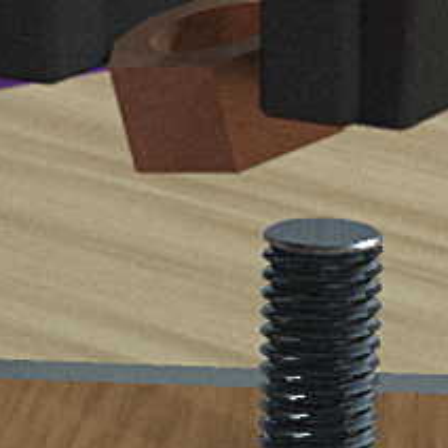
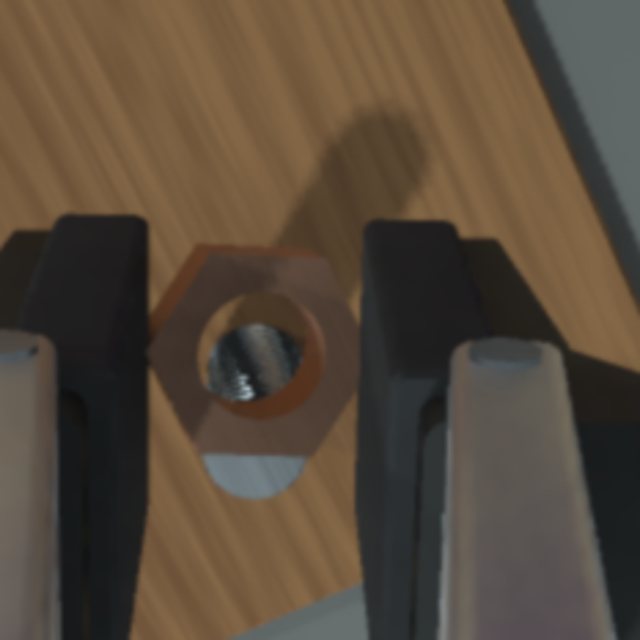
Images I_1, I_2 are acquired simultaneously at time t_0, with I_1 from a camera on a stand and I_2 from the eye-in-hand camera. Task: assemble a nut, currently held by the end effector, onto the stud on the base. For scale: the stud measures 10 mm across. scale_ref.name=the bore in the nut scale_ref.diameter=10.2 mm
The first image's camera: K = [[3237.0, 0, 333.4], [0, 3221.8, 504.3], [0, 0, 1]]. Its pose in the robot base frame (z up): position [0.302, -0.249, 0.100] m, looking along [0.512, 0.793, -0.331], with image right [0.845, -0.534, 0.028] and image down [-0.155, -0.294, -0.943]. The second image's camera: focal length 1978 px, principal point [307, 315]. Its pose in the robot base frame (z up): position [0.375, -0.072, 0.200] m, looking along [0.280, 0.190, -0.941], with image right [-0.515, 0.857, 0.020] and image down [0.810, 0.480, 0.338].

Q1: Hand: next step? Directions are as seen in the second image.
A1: Tilt the nut's back end 9 deg left and 12 deg farther from the camera, pivoting on its leading end. Shift the nut 1.0 mm right and 15.0 mm farther from the camera. Then push it straight on.
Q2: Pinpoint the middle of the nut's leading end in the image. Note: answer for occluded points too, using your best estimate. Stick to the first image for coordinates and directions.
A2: [243, 132]
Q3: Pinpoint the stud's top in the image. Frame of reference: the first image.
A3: [323, 231]
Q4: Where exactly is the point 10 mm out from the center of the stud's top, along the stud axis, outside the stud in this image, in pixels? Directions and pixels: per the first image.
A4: [326, 109]
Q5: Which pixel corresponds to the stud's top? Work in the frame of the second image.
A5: [254, 452]
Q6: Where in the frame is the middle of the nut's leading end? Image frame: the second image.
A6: [245, 341]
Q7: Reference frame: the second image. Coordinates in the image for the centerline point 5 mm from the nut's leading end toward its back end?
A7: [255, 349]
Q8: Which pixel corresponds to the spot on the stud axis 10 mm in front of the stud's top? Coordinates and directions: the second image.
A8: [253, 499]
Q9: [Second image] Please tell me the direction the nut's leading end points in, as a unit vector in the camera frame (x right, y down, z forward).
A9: [-0.19, -0.13, 0.97]
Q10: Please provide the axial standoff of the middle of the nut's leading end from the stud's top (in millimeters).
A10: 11.1
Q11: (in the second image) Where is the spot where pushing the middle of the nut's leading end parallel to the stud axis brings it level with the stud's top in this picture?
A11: [246, 297]
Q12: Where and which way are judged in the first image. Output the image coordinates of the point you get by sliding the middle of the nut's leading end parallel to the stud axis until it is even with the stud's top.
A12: [241, 273]
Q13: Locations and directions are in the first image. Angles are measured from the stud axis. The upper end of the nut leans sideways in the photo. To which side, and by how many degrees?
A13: Left, 14°
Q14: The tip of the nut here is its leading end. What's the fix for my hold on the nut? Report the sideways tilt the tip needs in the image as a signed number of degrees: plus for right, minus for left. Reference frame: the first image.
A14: -14°
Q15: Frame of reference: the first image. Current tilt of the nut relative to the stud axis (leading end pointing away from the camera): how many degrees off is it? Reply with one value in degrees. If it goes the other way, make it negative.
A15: 6
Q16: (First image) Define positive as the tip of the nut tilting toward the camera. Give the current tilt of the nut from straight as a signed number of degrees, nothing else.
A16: -6
